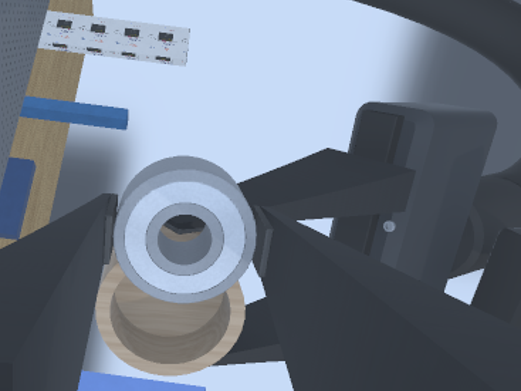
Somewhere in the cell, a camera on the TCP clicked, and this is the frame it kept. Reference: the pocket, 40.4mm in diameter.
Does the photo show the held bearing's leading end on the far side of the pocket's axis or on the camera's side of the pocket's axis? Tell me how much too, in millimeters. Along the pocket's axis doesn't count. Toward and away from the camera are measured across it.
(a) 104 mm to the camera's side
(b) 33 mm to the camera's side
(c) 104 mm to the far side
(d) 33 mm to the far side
b

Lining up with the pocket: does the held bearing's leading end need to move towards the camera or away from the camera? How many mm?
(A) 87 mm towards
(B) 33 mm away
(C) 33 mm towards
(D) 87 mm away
B
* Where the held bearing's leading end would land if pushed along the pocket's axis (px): (181, 219)
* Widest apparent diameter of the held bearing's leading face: 128 px
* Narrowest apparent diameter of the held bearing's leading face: 120 px
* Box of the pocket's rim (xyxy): [110, 258, 230, 364]

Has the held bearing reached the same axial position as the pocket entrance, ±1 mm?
Yes
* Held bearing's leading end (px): (181, 219)
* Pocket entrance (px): (170, 313)
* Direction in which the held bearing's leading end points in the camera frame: [0.03, -0.34, 0.94]
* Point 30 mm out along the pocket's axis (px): (172, 368)
